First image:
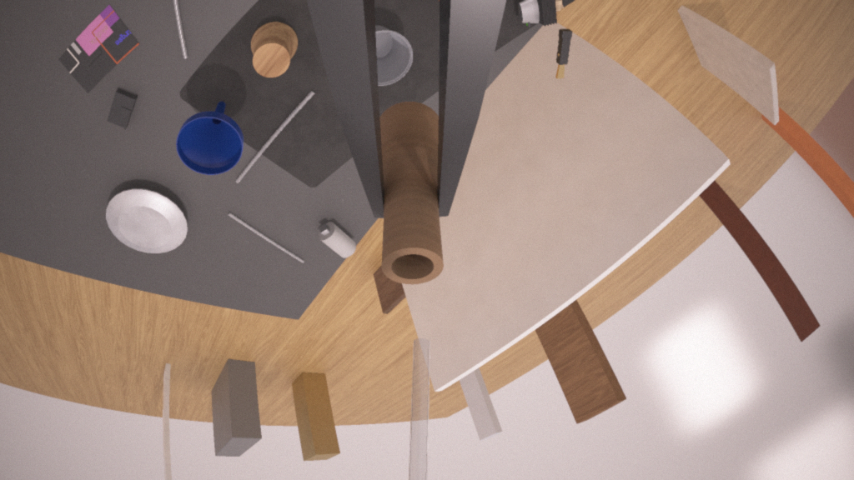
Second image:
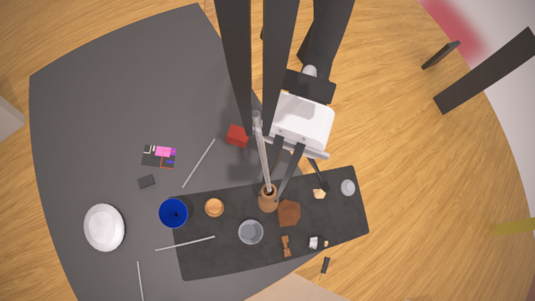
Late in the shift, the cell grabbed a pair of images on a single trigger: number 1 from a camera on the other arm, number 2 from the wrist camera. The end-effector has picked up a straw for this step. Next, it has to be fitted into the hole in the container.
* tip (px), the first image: (421,341)
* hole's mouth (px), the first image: (412,267)
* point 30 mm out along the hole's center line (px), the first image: (415,361)
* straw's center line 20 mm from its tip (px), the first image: (419,411)
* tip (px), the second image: (269,189)
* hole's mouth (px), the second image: (268,190)
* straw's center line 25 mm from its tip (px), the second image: (268,183)
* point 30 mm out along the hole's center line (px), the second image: (269,183)
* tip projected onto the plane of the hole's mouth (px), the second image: (269,194)
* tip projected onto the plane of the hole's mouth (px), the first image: (419,275)
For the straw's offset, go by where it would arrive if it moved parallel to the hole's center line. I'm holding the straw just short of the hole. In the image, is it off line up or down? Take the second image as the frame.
down
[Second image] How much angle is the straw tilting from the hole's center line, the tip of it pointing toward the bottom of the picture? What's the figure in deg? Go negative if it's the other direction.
+0.1
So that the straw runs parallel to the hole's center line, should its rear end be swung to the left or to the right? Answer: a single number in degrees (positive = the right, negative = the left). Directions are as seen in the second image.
+3.4
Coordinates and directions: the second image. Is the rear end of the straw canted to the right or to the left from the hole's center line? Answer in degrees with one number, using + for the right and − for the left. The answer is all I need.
-3.4
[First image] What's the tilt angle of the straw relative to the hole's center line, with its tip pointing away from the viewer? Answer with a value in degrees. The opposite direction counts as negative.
-1.2
